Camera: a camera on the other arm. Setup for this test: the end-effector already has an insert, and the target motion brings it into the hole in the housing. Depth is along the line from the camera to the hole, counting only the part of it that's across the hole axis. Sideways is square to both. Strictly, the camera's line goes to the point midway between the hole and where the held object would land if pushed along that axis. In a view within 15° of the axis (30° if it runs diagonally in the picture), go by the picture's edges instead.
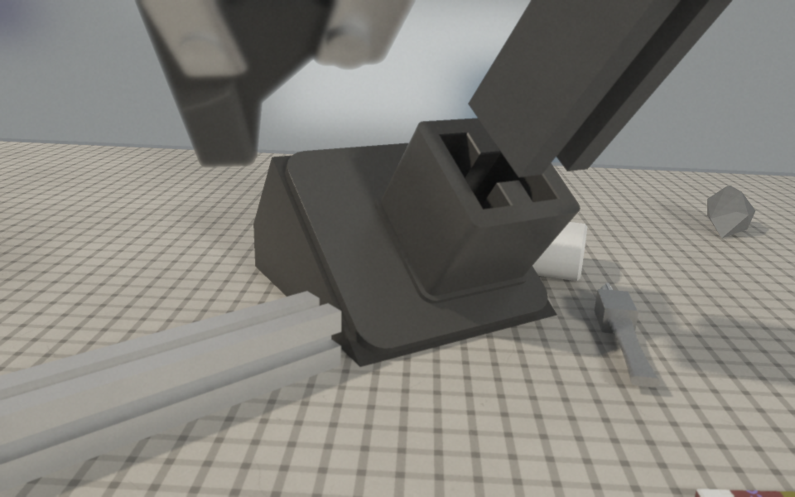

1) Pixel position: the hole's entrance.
(499, 166)
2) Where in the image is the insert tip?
(528, 136)
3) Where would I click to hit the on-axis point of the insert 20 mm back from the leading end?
(563, 88)
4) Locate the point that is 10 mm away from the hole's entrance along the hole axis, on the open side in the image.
(512, 146)
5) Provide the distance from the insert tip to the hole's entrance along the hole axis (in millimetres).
20
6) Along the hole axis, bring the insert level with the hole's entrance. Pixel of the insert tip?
(500, 178)
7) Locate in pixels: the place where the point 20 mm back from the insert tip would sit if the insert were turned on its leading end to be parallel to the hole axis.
(560, 89)
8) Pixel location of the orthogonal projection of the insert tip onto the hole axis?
(527, 124)
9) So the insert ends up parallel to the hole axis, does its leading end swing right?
yes
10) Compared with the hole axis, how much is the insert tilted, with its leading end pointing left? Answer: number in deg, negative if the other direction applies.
2
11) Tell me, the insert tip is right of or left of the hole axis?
right
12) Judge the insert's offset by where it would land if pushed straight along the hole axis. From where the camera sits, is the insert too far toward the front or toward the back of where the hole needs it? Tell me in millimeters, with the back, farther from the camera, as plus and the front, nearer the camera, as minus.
-5 mm
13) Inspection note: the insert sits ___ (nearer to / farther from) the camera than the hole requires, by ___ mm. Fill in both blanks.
Nearer to, 5 mm
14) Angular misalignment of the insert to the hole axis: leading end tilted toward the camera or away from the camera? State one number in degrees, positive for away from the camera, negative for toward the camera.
-3
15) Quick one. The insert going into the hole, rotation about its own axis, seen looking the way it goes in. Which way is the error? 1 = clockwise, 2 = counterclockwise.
2
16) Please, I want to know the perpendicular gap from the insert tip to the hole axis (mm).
6
